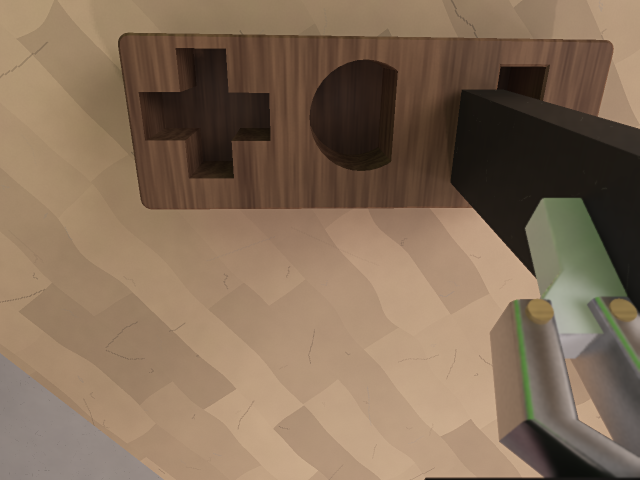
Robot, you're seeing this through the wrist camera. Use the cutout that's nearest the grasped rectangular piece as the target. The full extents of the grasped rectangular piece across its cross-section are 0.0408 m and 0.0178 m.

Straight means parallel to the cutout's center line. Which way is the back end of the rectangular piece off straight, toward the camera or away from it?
Toward the camera, by 2.4°.

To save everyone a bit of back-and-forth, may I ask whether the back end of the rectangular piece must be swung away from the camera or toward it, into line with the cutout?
Away

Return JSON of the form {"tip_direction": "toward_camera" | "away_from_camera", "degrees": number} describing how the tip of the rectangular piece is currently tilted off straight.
{"tip_direction": "away_from_camera", "degrees": 2.4}

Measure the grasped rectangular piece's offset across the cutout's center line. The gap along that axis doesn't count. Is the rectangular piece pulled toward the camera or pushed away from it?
pulled

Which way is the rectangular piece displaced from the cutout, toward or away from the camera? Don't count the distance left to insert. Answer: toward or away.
toward

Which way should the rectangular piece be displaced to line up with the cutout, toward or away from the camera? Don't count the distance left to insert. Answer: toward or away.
away

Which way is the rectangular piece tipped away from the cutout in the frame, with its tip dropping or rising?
rising

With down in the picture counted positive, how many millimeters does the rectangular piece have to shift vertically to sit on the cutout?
-13.4 mm
